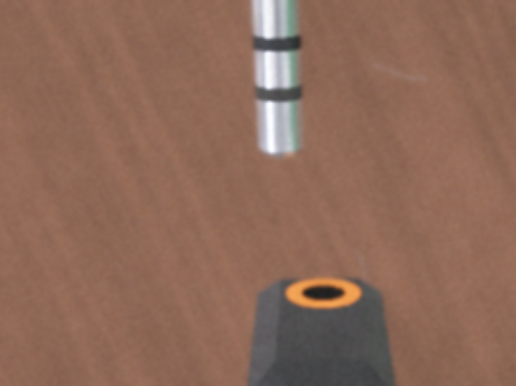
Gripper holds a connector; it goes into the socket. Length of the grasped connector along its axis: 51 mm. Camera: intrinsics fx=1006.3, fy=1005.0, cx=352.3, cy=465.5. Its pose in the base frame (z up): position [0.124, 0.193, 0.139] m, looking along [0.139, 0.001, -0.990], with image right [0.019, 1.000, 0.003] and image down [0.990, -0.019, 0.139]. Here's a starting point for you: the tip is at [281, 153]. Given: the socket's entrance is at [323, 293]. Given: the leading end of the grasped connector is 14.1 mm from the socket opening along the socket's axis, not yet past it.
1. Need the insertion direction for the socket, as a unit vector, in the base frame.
[0.91, -0.02, -0.41]
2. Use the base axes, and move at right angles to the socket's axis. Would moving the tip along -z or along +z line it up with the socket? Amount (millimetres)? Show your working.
Move right ≈ 3.3 mm, along [0.00, 1.00, -0.04]
Move to the far side ≈ 5.8 mm, along [-0.41, -0.04, -0.91]
z: 3.3 × -0.04 + 5.8 × -0.91 = -5.4 mm
So: -z, 5.4 mm
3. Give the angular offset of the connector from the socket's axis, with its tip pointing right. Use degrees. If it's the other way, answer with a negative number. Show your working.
Tip at [281, 153]
10 mm back along its center line: [276, 14]
If it were straight, that would be at [276, 14]
The difference has a component of 0.2 px left
At about 13.74 px/mm, that's 0.2 / 13.74 = 0.0 mm
Its tail end leans asin(0.0 / 10) = 0° that way
So: 0
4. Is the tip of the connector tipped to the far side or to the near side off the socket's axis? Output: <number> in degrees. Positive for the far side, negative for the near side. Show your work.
If it were straight, the connector would be seen about 75° from end-on
It's seen about 76° from end-on
Its tail end leans 76 - 75 = 1° to the far side, so its tip points to the near side
So: -1
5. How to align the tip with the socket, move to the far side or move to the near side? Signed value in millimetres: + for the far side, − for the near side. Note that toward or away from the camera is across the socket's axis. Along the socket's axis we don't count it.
5.8
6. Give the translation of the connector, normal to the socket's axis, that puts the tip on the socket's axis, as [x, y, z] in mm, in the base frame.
[-2.3, 3.0, -5.4]
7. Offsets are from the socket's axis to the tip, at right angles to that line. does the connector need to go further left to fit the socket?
no
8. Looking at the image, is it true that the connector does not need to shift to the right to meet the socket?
No
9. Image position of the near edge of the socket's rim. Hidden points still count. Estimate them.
[324, 301]
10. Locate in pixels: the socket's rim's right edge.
[345, 292]
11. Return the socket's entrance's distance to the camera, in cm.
9.3 cm
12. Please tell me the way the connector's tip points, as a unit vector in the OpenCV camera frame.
[0.00, 0.85, 0.53]
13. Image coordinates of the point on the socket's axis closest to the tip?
[321, 134]
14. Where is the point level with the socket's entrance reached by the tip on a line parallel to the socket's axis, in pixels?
[287, 319]
